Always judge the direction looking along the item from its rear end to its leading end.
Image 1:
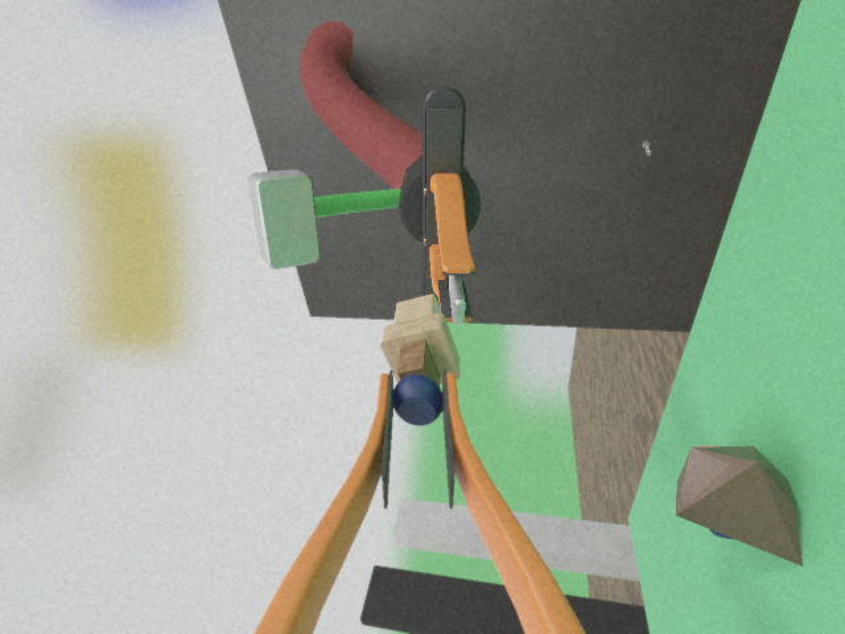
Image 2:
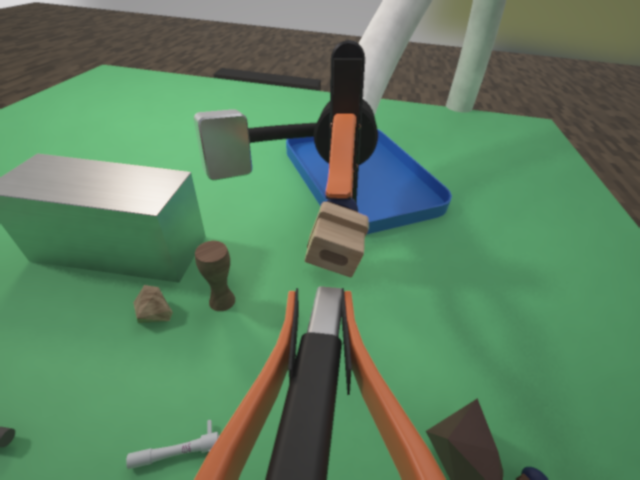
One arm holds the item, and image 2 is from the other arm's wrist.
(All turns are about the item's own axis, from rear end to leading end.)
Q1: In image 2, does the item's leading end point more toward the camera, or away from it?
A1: toward

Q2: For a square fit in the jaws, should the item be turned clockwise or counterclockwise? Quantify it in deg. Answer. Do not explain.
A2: 18 deg clockwise
